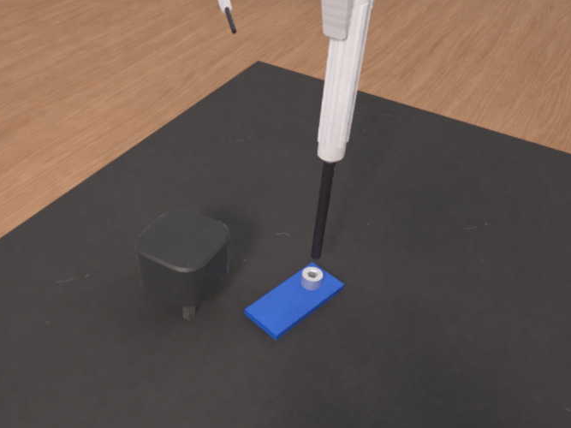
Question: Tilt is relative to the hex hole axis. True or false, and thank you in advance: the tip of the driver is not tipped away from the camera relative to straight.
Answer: False
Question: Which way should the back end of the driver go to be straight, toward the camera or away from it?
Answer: Away from the camera, by 2°.
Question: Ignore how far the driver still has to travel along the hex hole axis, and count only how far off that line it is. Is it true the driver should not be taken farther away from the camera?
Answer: No
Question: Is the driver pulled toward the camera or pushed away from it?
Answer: pulled
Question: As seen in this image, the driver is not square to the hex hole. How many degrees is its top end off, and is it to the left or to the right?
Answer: 2 degrees, to the left
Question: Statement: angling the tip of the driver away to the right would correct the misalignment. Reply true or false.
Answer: false
